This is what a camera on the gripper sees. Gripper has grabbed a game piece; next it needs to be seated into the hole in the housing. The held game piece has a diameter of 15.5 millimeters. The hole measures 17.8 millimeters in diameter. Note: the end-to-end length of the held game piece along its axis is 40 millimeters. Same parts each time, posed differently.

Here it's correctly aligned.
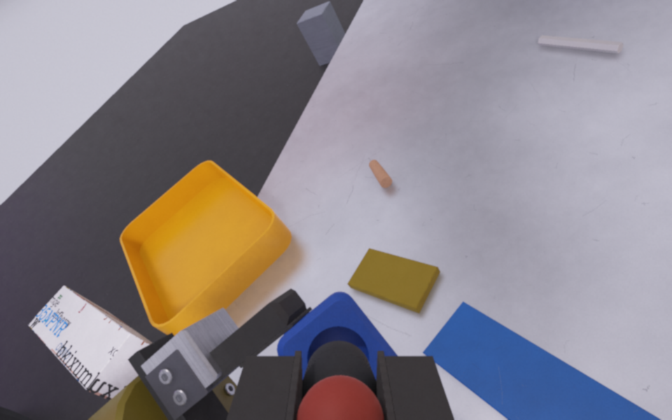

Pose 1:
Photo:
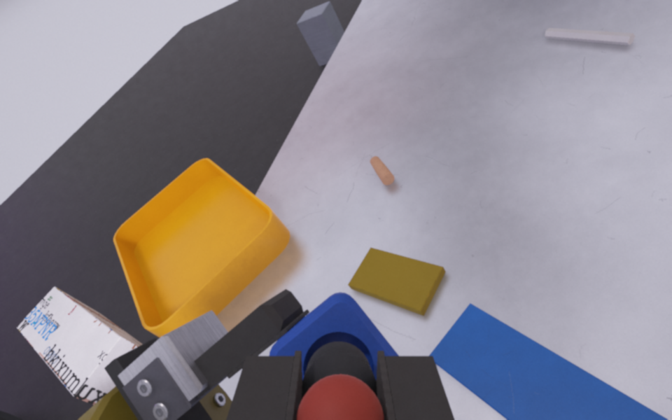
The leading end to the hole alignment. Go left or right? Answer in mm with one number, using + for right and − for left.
0.0

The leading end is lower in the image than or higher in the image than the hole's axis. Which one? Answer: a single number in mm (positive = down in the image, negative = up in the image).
0.5

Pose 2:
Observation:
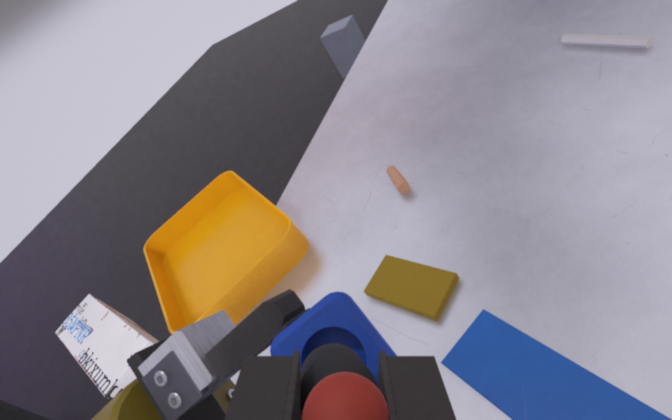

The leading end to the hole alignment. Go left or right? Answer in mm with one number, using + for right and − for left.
-0.8

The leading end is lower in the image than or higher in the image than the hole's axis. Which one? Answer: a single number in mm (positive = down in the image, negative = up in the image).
1.7
